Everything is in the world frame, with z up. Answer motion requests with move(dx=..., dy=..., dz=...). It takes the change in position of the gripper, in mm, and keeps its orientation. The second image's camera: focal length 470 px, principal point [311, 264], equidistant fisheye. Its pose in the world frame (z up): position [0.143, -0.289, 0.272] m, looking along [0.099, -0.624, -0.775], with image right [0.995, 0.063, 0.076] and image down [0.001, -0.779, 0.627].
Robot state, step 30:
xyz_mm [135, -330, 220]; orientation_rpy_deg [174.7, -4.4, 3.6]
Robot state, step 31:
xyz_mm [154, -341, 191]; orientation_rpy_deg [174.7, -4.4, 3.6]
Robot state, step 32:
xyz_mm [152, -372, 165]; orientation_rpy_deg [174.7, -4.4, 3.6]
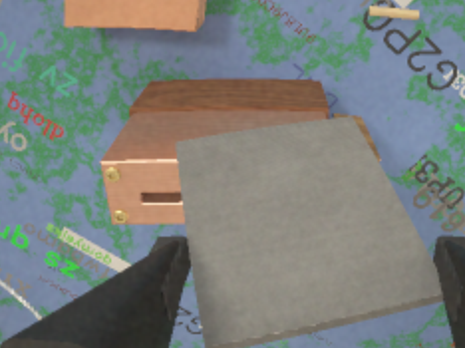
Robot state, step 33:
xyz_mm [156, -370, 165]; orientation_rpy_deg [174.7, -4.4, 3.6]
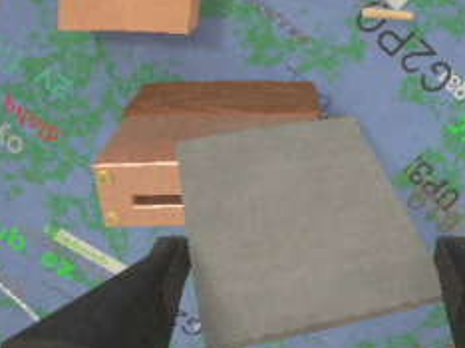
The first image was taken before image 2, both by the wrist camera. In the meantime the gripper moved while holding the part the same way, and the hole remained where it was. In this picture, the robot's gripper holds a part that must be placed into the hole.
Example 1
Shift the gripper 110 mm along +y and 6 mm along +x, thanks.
move(dx=6, dy=110, dz=0)
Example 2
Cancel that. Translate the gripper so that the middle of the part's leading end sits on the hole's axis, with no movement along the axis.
move(dx=-24, dy=-35, dz=0)
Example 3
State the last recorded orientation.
[174.7, -4.4, 3.6]
